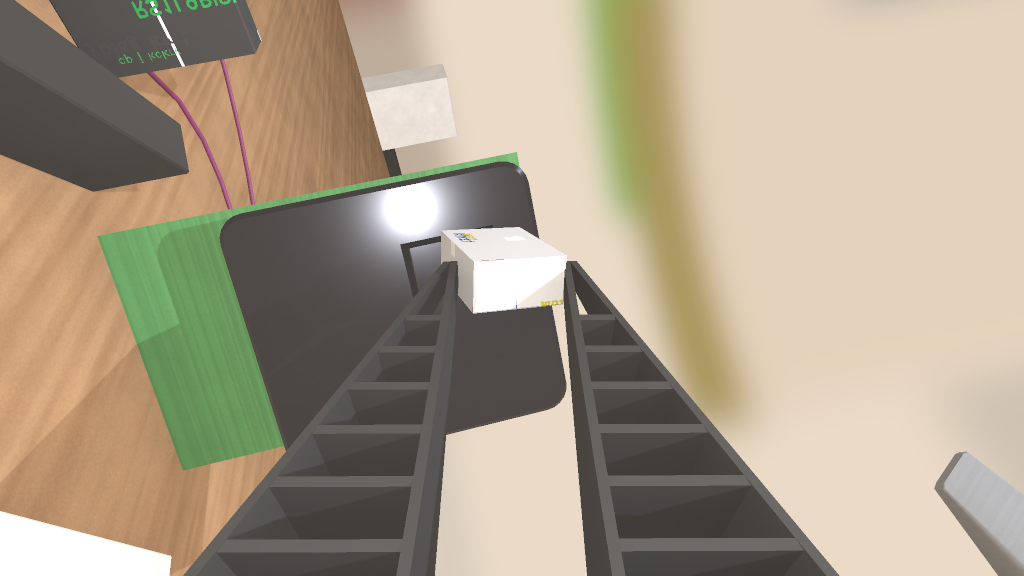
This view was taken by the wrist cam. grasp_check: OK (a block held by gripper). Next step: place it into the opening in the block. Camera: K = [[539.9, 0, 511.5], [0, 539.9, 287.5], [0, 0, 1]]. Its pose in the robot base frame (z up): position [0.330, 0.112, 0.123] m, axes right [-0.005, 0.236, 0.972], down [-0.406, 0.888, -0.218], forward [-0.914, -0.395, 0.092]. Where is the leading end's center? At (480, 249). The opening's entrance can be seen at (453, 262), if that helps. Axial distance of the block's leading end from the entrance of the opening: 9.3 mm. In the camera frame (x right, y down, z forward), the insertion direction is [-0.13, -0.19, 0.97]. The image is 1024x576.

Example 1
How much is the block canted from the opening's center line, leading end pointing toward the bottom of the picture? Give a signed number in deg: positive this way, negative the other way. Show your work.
Leading end at (480, 249)
30 mm back along its center line: (519, 283)
If it were straight, that would be at (490, 265)
The difference has a component of 18.9 px toward the bottom of the picture
At about 4.3 px/mm, that's 18.9 / 4.3 = 4.4 mm
Its tail end leans asin(4.4 / 30) = 8° that way, so its leading end points toward the top of the picture
Answer: -8

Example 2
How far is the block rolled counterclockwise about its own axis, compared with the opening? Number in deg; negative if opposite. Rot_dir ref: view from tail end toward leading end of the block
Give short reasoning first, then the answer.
Across its leading end, its midline runs from (479, 269) to (480, 230)
Matched to the opening, that would run from (483, 268) to (476, 230)
So it's rolled about 12° clockwise
Answer: -12

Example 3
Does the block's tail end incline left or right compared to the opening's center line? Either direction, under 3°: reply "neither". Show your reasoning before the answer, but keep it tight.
Leading end at (480, 249)
30 mm back along its center line: (519, 283)
If it were straight, that would be at (490, 265)
The difference has a component of 29.6 px right
At about 4.33 px/mm, that's 29.6 / 4.33 = 6.8 mm
Its tail end leans asin(6.8 / 30) = 13° that way, so its leading end points left
Answer: right

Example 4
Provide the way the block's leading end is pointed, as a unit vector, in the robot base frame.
[-0.67, -0.72, -0.19]

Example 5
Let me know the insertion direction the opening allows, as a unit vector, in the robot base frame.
[-0.81, -0.58, 0.00]

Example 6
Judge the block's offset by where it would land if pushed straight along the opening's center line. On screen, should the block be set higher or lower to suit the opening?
lower

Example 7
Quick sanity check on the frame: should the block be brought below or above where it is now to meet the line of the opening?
Below

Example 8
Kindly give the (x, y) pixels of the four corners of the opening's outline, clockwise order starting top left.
(408, 249), (487, 232), (496, 275), (418, 293)

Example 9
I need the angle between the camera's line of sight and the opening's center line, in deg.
8

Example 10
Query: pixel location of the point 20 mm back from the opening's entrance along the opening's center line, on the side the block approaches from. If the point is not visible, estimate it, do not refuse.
(455, 273)

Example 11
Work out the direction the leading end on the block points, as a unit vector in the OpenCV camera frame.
[-0.35, -0.32, 0.88]

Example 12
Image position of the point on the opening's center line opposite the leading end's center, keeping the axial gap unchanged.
(454, 267)

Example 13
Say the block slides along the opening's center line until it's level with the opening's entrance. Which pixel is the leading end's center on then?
(477, 246)

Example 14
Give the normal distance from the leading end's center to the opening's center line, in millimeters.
8.9

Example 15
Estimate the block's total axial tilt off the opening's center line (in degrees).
16
